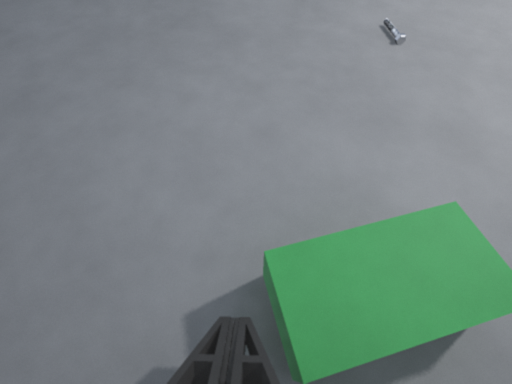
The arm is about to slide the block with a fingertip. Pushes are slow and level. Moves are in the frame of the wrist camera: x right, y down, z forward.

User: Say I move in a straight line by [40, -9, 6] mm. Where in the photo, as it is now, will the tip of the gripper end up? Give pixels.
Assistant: [325, 300]

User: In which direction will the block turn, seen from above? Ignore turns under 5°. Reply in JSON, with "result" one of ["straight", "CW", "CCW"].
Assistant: {"result": "straight"}

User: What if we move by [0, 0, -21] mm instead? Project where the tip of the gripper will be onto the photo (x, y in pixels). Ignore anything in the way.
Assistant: [230, 358]

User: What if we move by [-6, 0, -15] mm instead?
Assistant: [215, 347]

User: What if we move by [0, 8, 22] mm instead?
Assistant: [238, 319]

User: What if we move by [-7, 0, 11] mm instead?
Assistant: [220, 314]

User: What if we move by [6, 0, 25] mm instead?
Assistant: [251, 301]

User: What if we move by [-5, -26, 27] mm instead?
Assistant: [228, 250]
